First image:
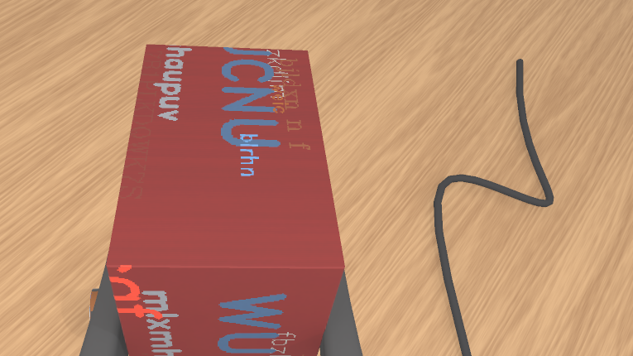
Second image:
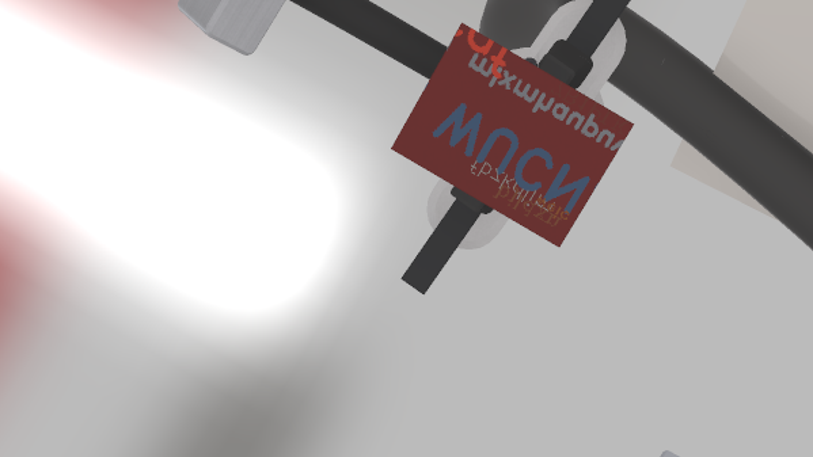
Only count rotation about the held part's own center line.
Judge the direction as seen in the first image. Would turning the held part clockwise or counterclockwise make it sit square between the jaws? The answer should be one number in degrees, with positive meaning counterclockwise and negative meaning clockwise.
5
